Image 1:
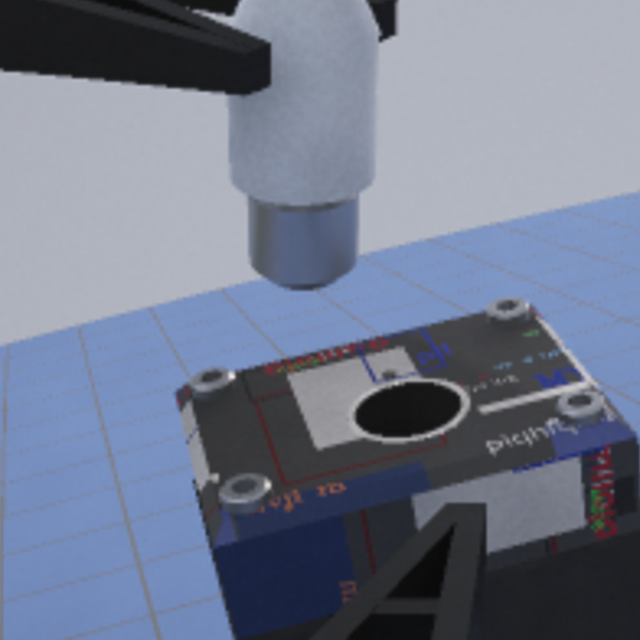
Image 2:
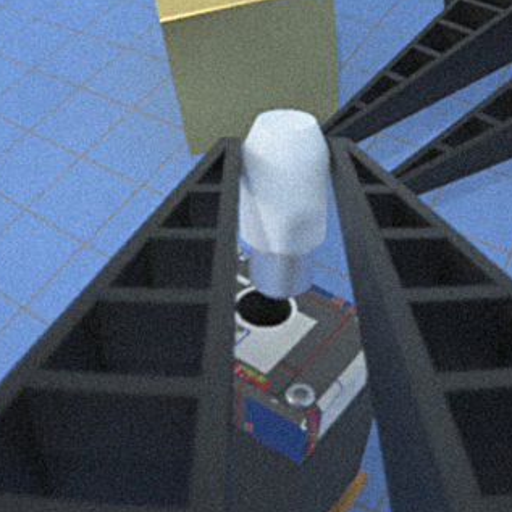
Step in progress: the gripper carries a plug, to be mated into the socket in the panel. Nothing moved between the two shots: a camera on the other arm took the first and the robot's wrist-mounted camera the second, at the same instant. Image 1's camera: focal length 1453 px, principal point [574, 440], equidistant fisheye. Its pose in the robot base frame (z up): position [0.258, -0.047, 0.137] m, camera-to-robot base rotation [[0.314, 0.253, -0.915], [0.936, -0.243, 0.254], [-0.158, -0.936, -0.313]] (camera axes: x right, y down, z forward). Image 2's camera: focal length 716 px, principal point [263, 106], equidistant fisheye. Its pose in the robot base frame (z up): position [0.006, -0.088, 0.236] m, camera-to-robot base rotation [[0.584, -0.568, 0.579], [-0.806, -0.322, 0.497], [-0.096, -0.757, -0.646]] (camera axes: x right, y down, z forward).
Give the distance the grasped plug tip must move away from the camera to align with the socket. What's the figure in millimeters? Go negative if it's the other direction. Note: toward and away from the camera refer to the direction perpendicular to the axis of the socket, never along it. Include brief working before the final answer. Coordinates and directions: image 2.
Image 2: tip at [281, 286], socket at [264, 307]
Image 1: tip at [303, 271], socket at [408, 409]
Let g be the gap along the axis, d the offset away from image 2's camera, and s the offset to the right in image 2
s ≈ 3.6 mm
In image 2 it looks 5.0 mm out along the axis: 0.71 g + 0.71 d - 0.01 s = 5.0
In image 1 it looks 19.4 mm out along the axis: 0.87 g - 0.37 d - 0.34 s = 19.4
Solving: g = 18.7 mm, d = -11.7 mm
=> 11.7
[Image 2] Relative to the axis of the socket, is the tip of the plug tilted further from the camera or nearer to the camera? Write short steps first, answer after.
If it were straight, the plug would be seen about 47° from end-on
It's seen about 56° from end-on
Its tail end leans 56 - 47 = 9° further from the camera, so its tip points nearer to the camera
=> Nearer
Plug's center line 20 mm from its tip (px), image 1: [302, 127]
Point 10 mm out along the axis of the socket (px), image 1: [397, 341]
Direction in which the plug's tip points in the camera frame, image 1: [-0.08, 0.81, 0.58]
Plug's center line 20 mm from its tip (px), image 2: [283, 207]
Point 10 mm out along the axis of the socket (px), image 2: [266, 279]
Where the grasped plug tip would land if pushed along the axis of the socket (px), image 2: [276, 342]
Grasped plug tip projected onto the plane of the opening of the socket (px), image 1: [327, 398]
